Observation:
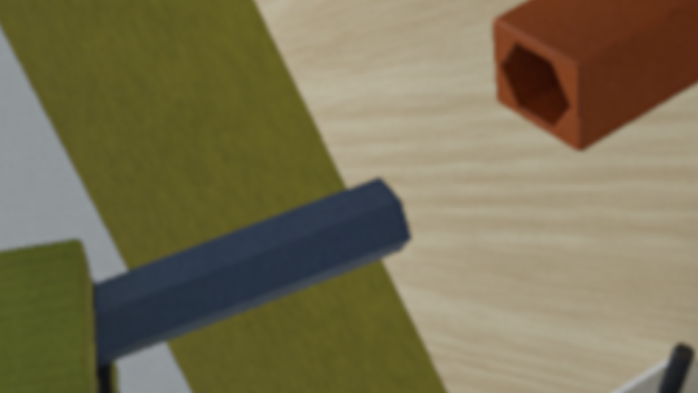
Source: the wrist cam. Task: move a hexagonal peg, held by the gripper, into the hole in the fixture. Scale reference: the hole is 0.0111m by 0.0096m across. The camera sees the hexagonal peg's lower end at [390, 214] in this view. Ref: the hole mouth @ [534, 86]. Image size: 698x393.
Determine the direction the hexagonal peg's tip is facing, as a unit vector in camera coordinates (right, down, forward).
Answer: [0.93, -0.34, 0.10]

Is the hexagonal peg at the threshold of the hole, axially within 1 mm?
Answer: No

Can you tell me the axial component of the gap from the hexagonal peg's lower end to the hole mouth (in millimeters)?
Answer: 19.0 mm

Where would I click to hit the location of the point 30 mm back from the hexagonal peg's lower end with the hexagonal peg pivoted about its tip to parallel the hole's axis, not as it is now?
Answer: [179, 337]

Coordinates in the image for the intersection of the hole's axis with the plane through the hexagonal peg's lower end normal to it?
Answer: [399, 164]

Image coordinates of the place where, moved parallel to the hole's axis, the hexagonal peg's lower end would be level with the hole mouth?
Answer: [518, 139]

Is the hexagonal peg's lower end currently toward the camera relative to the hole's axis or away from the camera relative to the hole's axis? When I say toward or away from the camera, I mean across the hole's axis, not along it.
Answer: Away

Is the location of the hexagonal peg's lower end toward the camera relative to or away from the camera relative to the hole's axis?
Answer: Away

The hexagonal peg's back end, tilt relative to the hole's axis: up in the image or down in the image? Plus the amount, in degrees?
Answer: Up, 9°

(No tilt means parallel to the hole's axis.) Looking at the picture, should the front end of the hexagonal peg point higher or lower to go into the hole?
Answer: higher
